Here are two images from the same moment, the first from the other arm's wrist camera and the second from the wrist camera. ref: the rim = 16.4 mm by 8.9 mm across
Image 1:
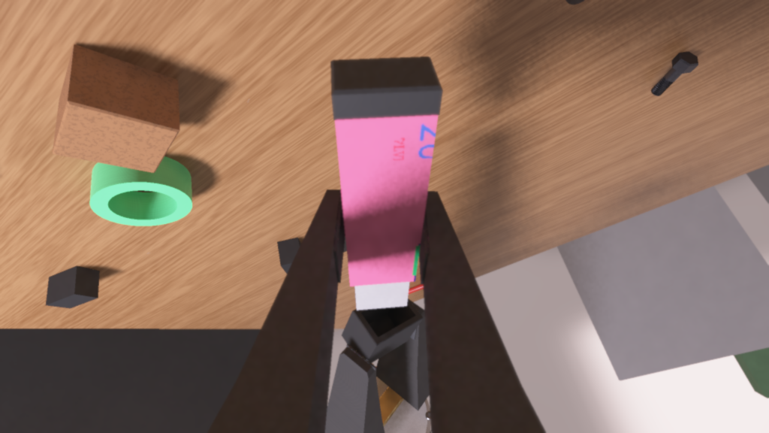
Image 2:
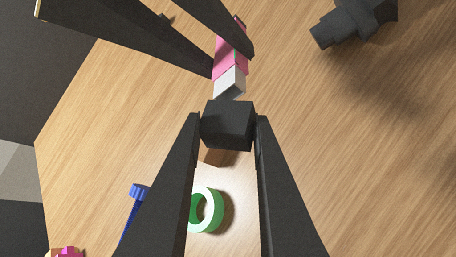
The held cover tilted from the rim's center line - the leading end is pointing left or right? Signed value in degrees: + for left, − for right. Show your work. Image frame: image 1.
Leading end at (388, 314)
10 mm back along its center line: (381, 327)
If it were straight, that would be at (388, 326)
The difference has a component of 7.2 px left
At about 2.66 px/mm, that's 7.2 / 2.66 = 2.7 mm
Its rear end leans asin(2.7 / 10) = 16° that way, so its leading end points right
Final answer: -16
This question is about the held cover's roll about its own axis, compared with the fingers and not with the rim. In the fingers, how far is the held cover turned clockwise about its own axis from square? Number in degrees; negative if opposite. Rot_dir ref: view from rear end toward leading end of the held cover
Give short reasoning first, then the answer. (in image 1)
Across its leading end, its midline runs from (377, 298) to (401, 331)
Square in the fingers, that would run from (373, 300) to (405, 327)
So it's rolled about 16° counterclockwise
Final answer: -16
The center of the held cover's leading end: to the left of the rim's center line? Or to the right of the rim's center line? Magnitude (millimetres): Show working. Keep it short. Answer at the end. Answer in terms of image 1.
Leading end at (388, 314), rim at (380, 295)
Gap along the axis ≈ 13.1 mm
Pushed straight on, it lands at (389, 295)
Its miss has a component of 9.4 px right
Scale that way ≈ 3.01 px/mm
Offset = 9.4 / 3.01 = 3.1 mm
Final answer: right, 3.1 mm
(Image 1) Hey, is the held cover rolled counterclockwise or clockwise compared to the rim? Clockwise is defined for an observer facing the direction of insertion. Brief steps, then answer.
Across its leading end, its midline runs from (377, 298) to (401, 331)
Matched to the rim, that would run from (386, 296) to (391, 333)
So it's rolled about 31° clockwise
Final answer: clockwise
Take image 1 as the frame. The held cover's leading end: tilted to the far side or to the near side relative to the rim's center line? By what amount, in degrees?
far side, 4°
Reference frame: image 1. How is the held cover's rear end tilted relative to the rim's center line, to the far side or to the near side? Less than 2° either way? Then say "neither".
near side
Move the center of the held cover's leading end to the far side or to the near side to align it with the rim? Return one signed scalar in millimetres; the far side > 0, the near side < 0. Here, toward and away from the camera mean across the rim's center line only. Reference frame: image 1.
-0.4
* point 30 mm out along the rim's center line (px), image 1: (379, 335)
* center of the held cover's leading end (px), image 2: (233, 109)
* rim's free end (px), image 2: (229, 96)
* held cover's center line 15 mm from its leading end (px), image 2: (225, 135)
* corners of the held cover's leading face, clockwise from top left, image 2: (207, 99), (253, 100), (257, 120), (216, 117)
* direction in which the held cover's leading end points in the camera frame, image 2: [0.24, -0.83, 0.51]
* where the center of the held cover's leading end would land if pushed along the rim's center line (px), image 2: (233, 92)
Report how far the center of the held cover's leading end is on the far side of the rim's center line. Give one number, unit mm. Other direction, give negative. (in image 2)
-2.2
